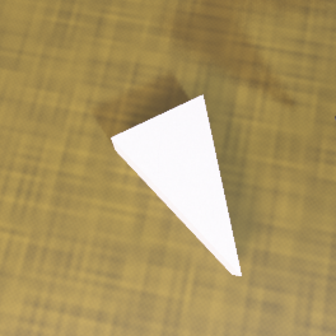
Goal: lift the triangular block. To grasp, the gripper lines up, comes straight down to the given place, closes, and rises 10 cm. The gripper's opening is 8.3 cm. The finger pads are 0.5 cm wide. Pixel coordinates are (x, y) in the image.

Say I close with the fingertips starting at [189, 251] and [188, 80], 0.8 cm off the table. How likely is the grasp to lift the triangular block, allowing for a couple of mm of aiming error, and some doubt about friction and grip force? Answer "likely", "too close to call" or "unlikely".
too close to call
